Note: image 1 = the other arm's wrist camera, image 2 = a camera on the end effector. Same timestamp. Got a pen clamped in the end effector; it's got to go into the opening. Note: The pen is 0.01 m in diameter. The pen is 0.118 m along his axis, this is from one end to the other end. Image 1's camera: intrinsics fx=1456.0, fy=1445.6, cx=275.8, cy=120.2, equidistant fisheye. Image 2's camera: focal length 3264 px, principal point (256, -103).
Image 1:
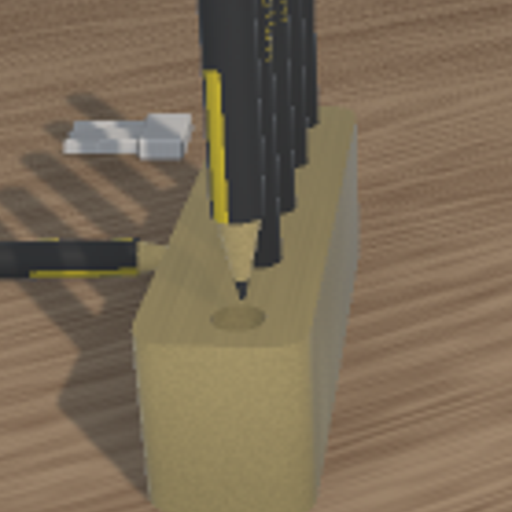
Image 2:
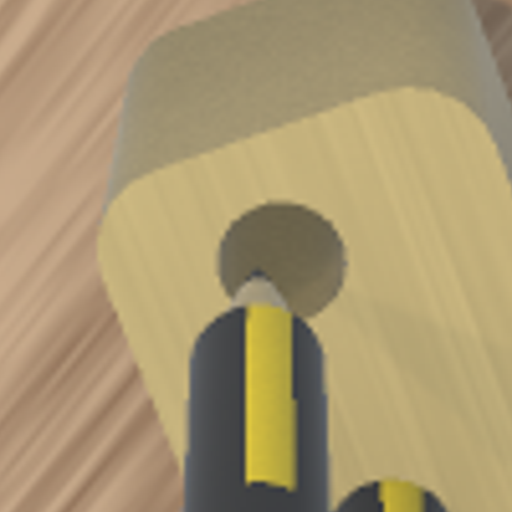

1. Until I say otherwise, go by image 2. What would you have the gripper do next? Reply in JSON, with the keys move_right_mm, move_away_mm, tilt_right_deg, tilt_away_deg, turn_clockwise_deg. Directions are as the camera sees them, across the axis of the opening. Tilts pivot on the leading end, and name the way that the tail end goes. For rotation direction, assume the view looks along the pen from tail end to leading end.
{"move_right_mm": 1.9, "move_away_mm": 0.9, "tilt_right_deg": -1, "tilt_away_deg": -2, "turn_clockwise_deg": 0}
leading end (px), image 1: (242, 298)
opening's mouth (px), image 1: (238, 318)
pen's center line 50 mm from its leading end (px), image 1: (228, 34)
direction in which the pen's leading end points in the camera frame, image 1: [0.04, 0.95, 0.32]
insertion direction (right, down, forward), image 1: [0.04, 0.93, 0.36]
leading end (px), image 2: (257, 274)
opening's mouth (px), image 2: (281, 263)
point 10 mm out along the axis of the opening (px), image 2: (280, 310)
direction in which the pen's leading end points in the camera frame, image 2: [0.00, -0.29, 0.96]
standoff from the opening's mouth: 5 mm
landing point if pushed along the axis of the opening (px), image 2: (259, 251)
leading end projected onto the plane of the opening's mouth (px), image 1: (244, 322)
